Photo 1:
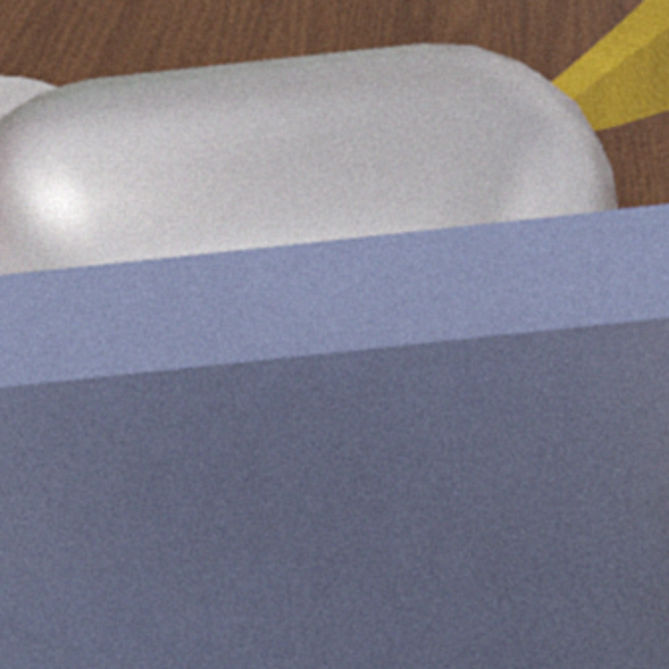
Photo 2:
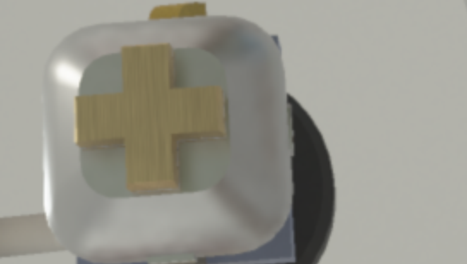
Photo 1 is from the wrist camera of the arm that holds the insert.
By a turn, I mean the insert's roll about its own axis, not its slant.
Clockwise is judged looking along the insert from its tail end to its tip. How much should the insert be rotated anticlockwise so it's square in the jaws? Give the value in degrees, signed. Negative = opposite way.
-2
